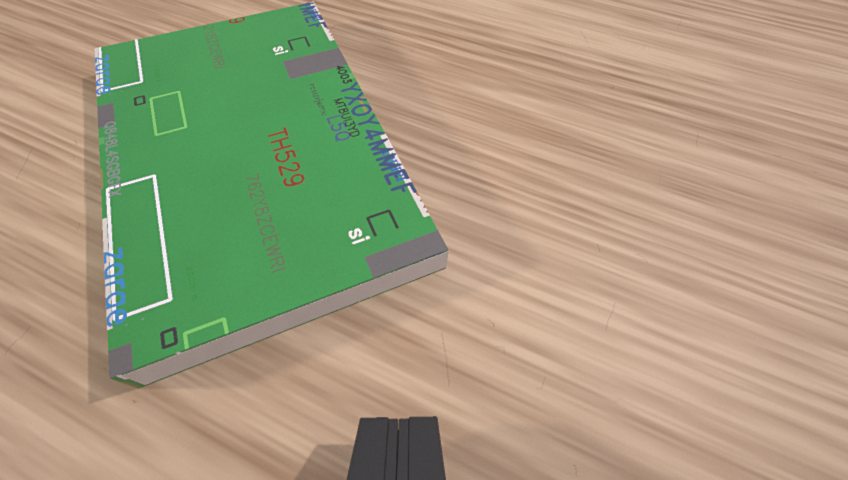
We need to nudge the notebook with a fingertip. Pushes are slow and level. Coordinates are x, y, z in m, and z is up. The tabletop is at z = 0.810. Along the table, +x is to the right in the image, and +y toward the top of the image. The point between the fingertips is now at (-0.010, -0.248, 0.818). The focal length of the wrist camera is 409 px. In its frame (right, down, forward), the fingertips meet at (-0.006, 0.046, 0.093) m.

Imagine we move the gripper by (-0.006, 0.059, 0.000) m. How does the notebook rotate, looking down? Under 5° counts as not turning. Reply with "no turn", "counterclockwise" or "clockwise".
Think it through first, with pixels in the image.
The push goes from (399, 439) to (386, 222).
In the image, it goes mostly up.
The center of mass is at (248, 144).
The push's line passes right of the center of mass.
Pushing up, right of the center of mass, turns it counterclockwise.
Answer: counterclockwise
